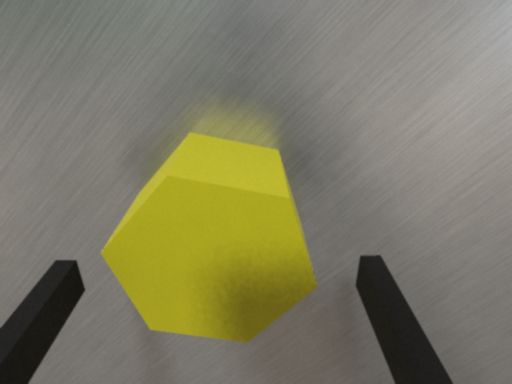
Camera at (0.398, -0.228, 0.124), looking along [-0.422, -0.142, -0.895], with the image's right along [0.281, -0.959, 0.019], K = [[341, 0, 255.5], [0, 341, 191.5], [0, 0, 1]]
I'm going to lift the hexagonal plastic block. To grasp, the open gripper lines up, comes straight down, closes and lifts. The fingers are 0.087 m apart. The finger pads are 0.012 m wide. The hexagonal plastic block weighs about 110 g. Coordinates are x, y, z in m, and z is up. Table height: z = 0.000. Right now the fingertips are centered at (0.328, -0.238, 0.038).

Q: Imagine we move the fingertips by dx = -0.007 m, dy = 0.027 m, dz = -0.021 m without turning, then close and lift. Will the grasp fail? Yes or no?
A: Yes
